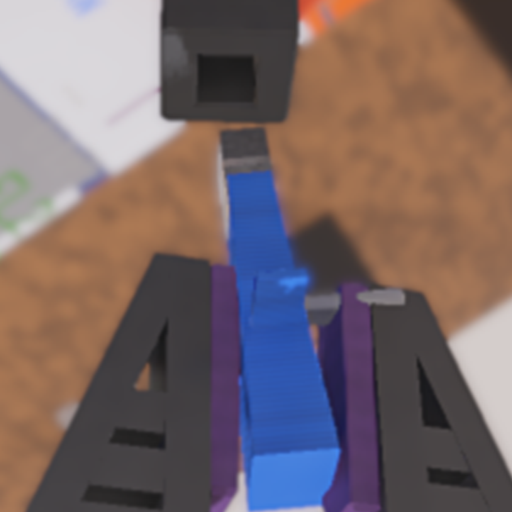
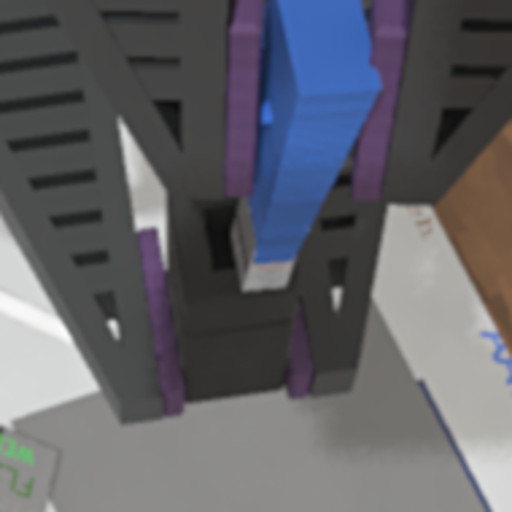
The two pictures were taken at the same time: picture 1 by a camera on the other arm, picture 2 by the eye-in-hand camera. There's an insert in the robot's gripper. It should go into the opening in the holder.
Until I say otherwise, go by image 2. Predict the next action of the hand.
Tilt the insert's back end 6.0° left and 5.1° to the near side, pivoting on its tip. Shift the insert 3 mm left and 4 mm to the far side. Then guide it straight in.

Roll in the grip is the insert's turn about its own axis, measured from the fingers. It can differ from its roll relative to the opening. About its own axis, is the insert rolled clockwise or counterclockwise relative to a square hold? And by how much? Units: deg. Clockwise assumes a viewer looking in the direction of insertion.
counterclockwise, 13.0°
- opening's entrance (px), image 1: [226, 81]
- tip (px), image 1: [240, 147]
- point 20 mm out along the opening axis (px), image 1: [224, 304]
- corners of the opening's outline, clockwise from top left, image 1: [197, 56], [258, 57], [253, 106], [196, 104]
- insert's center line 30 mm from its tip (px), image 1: [290, 482]
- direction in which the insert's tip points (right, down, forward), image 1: [-0.09, -0.88, 0.47]
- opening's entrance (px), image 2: [232, 234]
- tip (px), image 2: [257, 262]
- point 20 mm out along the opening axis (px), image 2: [242, 108]
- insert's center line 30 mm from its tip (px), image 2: [326, 30]
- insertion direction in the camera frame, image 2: [0.04, 0.28, 0.96]
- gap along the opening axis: 3 mm
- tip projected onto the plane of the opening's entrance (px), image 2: [255, 278]
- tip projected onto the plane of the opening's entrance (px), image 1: [240, 116]

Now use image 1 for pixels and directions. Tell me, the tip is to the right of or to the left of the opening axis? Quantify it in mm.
right, 1 mm
